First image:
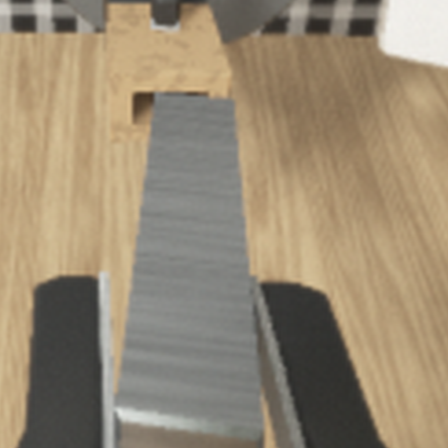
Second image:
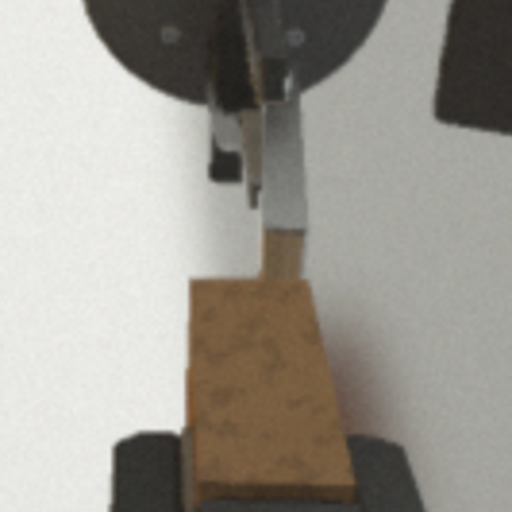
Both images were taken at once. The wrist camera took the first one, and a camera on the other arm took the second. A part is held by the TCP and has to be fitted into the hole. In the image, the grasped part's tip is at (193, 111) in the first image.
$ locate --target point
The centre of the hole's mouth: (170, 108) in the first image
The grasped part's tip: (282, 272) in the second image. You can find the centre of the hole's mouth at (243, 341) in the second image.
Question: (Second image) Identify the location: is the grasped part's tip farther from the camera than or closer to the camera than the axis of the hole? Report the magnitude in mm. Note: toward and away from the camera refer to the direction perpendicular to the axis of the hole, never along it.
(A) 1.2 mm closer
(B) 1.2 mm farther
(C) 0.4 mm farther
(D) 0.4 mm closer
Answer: A

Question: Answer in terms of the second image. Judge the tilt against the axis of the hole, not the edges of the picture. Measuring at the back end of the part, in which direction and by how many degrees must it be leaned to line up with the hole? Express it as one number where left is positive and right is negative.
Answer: +6°

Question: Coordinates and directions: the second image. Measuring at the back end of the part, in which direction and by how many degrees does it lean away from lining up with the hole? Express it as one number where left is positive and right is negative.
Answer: -6°

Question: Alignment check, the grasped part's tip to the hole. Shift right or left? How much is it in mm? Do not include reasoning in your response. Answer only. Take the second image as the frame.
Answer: 5.7 mm left

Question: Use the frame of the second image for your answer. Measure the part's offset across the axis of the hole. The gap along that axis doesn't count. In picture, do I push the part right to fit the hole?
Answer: No

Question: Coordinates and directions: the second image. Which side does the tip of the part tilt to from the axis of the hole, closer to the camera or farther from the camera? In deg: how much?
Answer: 9 degrees closer

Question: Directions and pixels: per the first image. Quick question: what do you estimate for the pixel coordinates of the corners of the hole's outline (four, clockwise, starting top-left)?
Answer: (133, 90), (209, 92), (207, 126), (132, 124)

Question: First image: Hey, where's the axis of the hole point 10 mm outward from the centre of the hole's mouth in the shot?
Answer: (176, 144)

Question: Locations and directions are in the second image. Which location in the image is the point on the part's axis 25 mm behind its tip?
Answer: (281, 182)

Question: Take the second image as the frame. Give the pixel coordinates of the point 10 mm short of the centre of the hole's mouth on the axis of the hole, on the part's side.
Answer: (237, 283)

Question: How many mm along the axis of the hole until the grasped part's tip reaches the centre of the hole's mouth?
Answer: 9.4 mm

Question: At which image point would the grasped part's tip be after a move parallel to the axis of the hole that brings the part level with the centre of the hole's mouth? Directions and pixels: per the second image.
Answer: (292, 327)

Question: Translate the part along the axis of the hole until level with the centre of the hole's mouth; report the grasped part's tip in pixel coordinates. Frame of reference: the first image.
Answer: (186, 79)

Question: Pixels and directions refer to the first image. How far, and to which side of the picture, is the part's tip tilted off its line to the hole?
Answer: 6° to the right

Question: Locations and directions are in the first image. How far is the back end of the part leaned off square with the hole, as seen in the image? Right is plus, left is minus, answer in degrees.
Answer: -6°

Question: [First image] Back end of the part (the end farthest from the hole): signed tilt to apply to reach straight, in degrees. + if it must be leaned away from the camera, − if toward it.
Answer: 9°
